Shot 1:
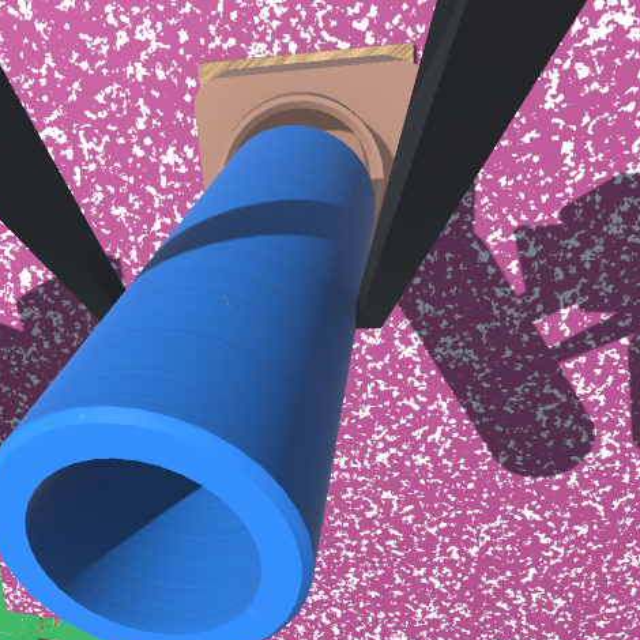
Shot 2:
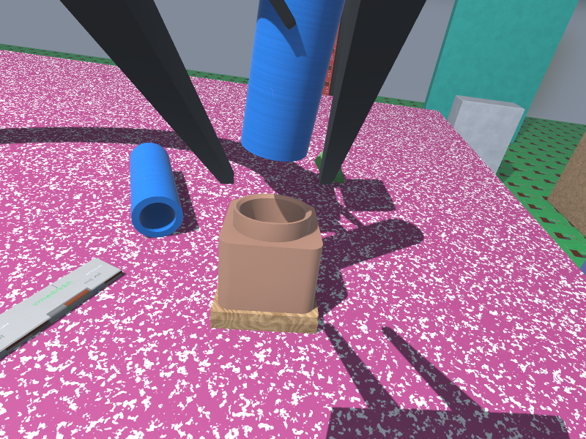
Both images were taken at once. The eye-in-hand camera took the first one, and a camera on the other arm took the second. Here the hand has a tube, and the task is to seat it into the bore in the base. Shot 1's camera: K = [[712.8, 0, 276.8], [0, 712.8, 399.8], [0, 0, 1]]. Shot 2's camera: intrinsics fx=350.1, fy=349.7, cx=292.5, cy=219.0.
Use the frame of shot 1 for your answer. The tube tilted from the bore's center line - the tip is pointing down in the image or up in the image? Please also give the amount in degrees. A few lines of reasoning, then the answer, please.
Tip at (296, 207)
50 mm back along its center line: (255, 298)
If it were straight, that would be at (299, 270)
The difference has a component of 29.9 px down in the image
At about 5.32 px/mm, that's 29.9 / 5.32 = 5.6 mm
Its tail end leans asin(5.6 / 50) = 6° that way, so its tip points up in the image
Final answer: Up, 6 degrees
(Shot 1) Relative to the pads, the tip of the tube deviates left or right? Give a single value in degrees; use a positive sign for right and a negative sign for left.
+9
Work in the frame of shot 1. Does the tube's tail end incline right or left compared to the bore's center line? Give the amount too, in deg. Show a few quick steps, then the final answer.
Tip at (296, 207)
50 mm back along its center line: (255, 298)
If it were straight, that would be at (299, 270)
The difference has a component of 44.3 px left
At about 5.54 px/mm, that's 44.3 / 5.54 = 8.0 mm
Its tail end leans asin(8.0 / 50) = 9° that way, so its tip points right
Final answer: Left, 9 degrees
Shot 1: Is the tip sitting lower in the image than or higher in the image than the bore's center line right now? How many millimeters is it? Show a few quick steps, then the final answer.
Tip at (296, 207), bore at (300, 184)
Gap along the axis ≈ 38.0 mm
Pushed straight in, it lands at (294, 177)
Its miss has a component of 7.3 px up in the image
Scale that way ≈ 3.57 px/mm
Offset = 7.3 / 3.57 = 2.0 mm
Final answer: Higher, 2.0 mm
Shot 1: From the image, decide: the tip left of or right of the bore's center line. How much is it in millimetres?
Left, 1.7 mm
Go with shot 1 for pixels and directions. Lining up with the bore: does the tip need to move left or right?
Right
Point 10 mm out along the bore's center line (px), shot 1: (301, 192)
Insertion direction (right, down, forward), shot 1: [0.01, -0.47, 0.88]
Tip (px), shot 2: (274, 146)
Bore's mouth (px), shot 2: (273, 207)
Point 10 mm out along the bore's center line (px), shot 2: (274, 192)
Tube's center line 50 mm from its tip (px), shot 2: (292, 50)
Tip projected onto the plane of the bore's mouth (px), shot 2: (269, 208)
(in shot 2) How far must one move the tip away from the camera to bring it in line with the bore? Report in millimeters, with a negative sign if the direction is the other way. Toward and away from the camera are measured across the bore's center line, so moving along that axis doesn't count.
+1.6
